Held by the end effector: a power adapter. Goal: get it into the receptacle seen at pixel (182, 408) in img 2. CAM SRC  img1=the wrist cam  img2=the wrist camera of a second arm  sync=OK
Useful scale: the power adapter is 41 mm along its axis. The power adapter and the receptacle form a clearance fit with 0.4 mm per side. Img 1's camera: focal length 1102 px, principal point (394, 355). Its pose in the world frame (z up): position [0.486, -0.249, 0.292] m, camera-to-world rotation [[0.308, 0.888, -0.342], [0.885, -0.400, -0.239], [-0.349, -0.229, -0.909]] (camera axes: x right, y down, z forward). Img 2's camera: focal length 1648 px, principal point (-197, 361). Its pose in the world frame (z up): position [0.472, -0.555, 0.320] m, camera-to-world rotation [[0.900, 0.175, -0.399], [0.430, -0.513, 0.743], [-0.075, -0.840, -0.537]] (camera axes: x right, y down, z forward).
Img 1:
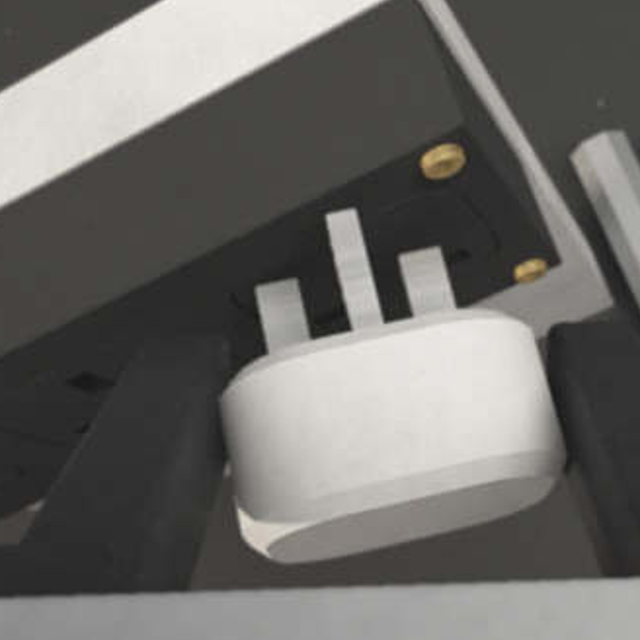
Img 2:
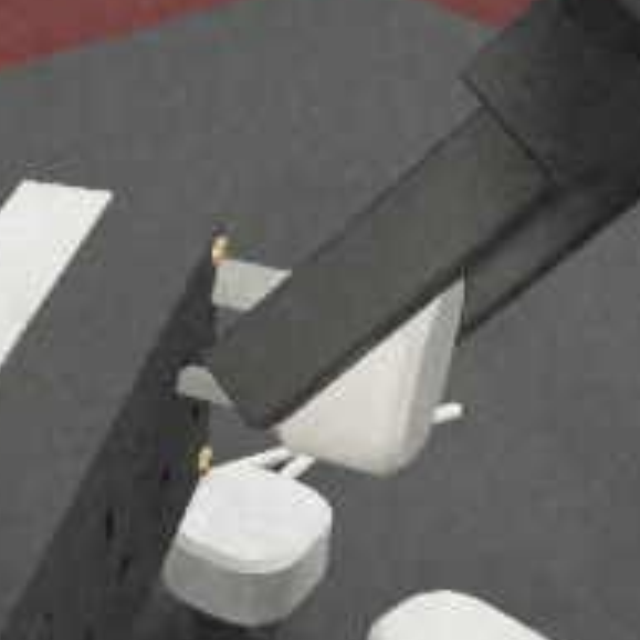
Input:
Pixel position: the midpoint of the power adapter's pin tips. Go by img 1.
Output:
(344, 243)

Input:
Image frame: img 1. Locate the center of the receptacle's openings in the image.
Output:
(370, 271)

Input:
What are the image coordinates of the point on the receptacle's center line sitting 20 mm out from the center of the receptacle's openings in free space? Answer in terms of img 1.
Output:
(409, 382)

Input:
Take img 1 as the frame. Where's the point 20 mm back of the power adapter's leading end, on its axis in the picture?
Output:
(375, 373)

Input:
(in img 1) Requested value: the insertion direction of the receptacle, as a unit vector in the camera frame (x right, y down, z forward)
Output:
[-0.31, -0.89, 0.34]

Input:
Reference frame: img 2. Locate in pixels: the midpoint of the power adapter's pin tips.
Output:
(208, 318)

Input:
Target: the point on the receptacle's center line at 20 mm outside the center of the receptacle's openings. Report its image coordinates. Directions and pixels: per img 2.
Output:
(287, 428)

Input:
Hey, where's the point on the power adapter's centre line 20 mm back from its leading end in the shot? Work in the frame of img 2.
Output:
(314, 343)

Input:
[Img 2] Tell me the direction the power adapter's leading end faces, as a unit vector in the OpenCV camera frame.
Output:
[-0.86, -0.23, 0.46]

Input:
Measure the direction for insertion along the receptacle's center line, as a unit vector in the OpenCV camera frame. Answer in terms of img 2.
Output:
[-0.90, -0.18, 0.40]

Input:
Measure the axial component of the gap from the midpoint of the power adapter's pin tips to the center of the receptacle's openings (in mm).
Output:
3

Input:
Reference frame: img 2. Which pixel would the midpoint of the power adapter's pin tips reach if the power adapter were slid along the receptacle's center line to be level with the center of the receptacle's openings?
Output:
(191, 315)

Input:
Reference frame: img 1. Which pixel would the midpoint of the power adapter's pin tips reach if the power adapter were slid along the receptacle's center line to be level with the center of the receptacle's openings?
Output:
(337, 224)

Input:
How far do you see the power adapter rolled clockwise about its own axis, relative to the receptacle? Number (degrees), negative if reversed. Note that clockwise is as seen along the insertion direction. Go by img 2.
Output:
20.2

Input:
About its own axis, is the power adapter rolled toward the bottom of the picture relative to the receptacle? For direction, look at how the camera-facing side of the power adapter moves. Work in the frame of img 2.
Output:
No

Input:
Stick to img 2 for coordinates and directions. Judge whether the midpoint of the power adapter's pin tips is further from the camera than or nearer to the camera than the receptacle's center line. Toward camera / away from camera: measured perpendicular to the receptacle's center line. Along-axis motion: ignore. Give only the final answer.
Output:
Nearer

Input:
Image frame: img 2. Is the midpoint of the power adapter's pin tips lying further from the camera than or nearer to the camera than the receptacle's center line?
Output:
Nearer

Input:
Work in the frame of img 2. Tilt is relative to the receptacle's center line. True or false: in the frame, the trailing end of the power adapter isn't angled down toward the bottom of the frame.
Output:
False

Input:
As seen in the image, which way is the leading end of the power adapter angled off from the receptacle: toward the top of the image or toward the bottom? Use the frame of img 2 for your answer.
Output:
top

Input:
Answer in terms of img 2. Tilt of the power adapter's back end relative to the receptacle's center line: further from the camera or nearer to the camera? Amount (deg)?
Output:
4.1 deg nearer

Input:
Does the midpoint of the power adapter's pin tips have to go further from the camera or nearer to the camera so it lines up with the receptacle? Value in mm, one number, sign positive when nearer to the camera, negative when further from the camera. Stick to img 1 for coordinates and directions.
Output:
-19
